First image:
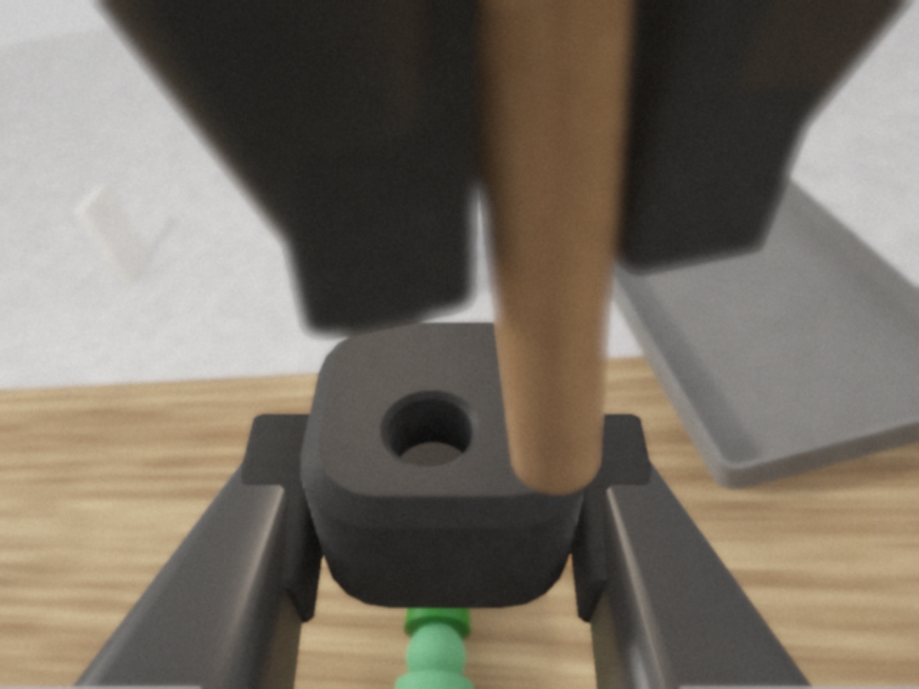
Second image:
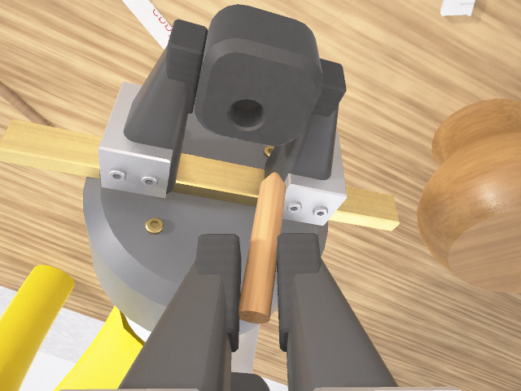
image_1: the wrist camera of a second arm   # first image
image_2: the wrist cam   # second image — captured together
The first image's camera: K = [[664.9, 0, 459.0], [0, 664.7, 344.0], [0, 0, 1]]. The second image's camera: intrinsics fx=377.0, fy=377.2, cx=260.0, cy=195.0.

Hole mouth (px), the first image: (430,427)
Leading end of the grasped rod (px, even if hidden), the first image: (556,481)
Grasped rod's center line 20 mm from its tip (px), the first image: (549,263)
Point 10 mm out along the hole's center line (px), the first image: (425,343)
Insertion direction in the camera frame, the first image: [0.00, 0.72, 0.70]
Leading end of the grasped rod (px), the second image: (275,175)
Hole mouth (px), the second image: (246,115)
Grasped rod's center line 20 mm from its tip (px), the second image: (263,252)
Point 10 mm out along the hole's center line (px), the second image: (245,147)
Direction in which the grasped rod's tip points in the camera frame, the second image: [0.14, -0.78, 0.61]
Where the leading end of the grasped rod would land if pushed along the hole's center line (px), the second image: (274,156)
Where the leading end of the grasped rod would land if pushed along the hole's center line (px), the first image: (548,528)
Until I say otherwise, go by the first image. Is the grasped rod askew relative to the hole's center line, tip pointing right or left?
Right
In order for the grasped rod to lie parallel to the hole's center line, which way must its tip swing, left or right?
Left
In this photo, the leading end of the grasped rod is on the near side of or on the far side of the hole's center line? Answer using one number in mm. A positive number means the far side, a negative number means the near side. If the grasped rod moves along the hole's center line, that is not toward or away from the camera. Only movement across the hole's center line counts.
-9.0
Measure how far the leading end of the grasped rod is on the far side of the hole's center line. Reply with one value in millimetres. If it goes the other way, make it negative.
-9.0
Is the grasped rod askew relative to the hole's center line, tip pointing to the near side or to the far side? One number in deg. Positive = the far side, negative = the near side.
5
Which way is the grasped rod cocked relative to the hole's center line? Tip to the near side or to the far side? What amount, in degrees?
5° to the far side
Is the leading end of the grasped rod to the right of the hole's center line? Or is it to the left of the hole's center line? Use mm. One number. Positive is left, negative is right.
-9.8
